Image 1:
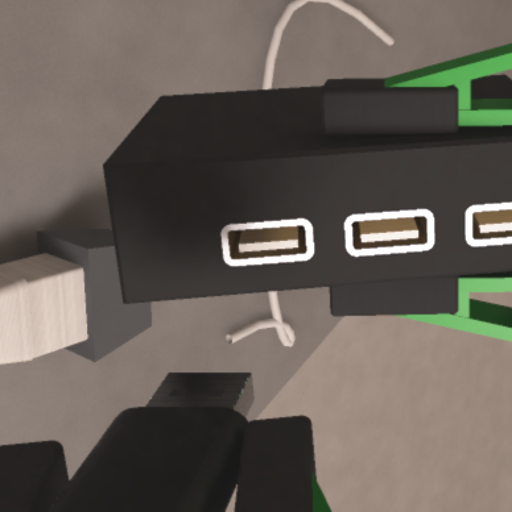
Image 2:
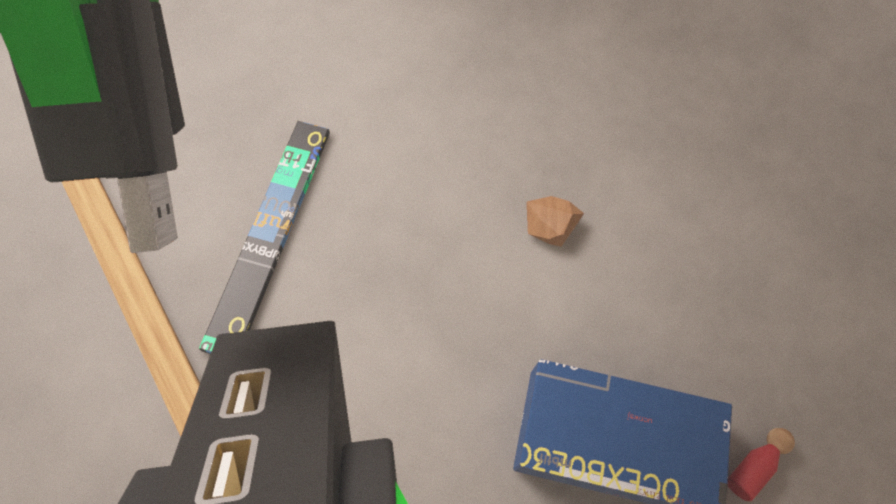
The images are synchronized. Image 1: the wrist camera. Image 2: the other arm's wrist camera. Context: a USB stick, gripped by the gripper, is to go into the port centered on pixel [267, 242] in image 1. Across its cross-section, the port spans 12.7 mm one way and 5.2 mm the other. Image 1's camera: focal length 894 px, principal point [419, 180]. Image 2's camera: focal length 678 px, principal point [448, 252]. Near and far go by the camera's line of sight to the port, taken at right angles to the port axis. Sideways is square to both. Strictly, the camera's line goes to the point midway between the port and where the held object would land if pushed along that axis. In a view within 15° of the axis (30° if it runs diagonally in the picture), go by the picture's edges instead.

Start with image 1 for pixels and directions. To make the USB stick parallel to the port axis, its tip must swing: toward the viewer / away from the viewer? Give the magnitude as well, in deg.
Away, 3 degrees
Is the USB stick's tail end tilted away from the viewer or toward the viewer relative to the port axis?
Away
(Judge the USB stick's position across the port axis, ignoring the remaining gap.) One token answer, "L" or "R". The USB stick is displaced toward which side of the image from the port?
L
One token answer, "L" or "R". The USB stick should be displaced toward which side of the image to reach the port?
R
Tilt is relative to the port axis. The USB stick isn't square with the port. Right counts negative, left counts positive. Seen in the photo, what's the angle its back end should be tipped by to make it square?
-10°
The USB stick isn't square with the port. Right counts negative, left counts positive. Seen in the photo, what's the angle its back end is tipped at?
10°
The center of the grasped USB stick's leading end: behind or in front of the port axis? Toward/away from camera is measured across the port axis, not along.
Behind
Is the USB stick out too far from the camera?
Yes
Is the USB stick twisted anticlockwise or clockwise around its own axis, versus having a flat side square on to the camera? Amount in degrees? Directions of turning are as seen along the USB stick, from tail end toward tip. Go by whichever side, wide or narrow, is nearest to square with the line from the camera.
Anticlockwise, 32 degrees
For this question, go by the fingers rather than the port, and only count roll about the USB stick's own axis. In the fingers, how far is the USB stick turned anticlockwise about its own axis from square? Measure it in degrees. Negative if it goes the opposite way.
0
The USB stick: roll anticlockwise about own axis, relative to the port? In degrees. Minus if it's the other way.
0
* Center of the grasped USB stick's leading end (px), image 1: [211, 385]
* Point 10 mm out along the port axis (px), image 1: [265, 264]
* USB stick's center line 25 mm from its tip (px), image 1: [147, 497]
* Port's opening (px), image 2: [246, 391]
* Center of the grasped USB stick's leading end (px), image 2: [155, 246]
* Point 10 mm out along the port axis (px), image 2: [236, 340]
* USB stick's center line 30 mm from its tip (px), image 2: [123, 60]
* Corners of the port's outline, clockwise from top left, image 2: [236, 374], [265, 370], [257, 410], [225, 415]
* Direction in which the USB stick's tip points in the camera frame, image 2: [0.09, 0.98, 0.18]
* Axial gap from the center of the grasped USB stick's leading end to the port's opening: 25.3 mm
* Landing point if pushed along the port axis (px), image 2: [186, 377]
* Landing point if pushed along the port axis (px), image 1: [227, 310]
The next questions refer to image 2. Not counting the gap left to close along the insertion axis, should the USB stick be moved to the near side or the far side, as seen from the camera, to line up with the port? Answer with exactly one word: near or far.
near
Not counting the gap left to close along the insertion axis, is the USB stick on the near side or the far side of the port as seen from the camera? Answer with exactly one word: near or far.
far
